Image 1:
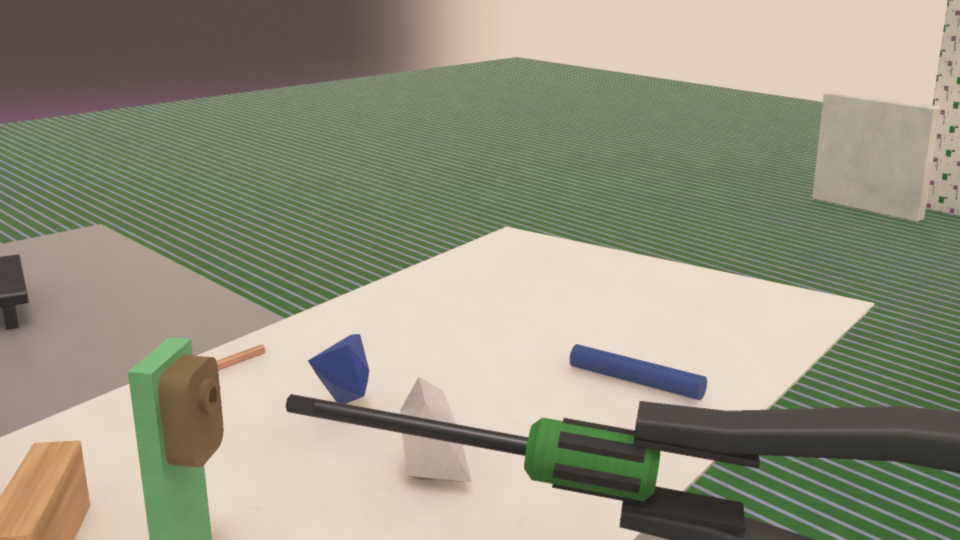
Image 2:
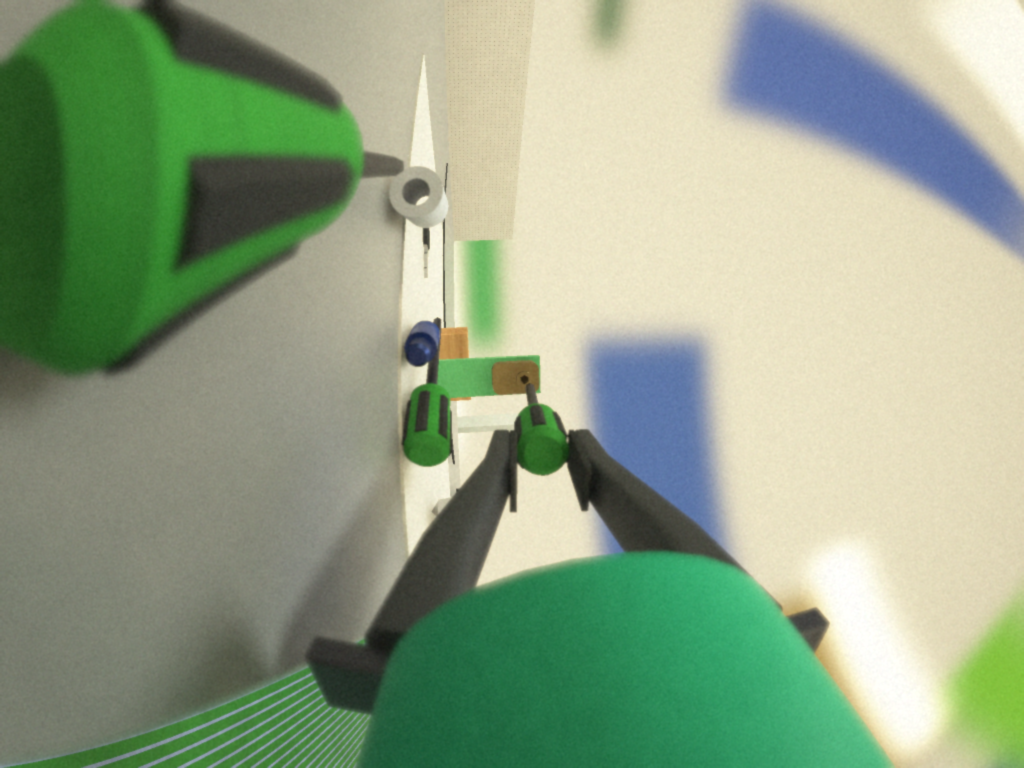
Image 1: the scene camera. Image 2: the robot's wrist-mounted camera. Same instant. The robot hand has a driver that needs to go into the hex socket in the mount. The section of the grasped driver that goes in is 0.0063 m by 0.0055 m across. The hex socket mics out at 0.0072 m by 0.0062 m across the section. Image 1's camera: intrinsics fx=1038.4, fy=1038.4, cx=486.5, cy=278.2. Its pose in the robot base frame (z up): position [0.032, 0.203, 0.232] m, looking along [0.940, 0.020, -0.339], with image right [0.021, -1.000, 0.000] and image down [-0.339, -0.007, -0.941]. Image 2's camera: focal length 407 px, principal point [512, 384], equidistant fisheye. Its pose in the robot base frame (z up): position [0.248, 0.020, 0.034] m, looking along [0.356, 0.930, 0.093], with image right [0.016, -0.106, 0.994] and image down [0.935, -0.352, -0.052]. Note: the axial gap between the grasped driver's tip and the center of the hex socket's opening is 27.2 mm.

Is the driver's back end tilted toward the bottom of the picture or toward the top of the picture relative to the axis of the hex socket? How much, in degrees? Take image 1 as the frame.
down, 5°
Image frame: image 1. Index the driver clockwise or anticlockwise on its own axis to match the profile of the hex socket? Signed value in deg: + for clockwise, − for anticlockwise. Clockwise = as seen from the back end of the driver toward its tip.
-2
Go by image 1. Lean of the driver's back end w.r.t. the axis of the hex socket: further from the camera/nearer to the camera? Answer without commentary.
further
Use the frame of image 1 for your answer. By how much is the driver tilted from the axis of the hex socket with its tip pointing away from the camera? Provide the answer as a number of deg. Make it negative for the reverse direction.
-2
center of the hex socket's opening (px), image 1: [213, 396]
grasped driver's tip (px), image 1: [288, 402]
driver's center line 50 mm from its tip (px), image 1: [430, 428]
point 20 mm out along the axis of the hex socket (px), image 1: [268, 401]
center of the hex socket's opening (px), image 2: [524, 379]
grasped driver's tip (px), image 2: [529, 387]
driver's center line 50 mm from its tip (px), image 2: [533, 405]
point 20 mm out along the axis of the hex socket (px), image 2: [528, 385]
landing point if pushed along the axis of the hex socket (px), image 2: [524, 379]
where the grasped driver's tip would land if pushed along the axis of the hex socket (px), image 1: [213, 396]
